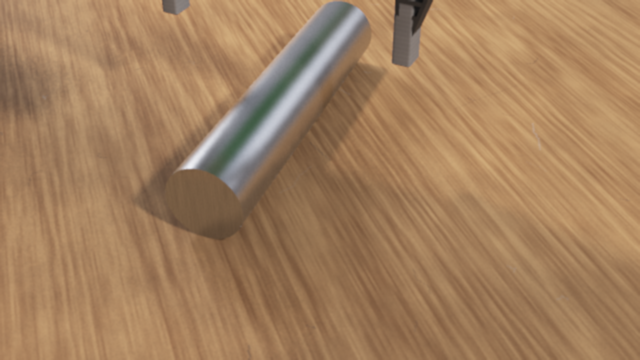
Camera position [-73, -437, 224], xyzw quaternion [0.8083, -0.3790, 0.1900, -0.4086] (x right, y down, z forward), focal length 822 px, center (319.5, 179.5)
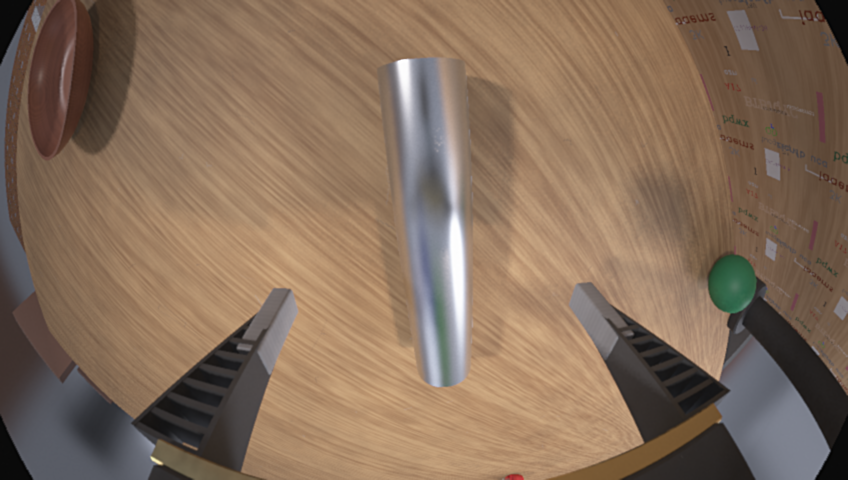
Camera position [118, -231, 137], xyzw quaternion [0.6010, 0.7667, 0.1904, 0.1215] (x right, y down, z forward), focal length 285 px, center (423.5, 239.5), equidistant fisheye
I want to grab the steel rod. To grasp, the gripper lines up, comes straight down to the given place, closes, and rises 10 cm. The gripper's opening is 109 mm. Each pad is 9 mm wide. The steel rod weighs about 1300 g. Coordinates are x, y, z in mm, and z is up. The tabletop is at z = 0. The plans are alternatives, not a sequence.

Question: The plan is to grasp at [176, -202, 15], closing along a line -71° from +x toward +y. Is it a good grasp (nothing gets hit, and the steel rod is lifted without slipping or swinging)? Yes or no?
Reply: Yes

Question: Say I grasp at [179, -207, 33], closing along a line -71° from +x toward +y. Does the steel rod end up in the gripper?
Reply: No

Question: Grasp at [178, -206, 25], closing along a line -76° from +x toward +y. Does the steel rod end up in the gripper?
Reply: No.

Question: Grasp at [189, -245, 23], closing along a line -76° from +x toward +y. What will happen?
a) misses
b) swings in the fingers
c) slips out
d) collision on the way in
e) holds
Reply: d

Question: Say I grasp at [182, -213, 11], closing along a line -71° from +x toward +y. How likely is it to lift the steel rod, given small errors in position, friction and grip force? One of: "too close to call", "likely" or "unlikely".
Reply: likely
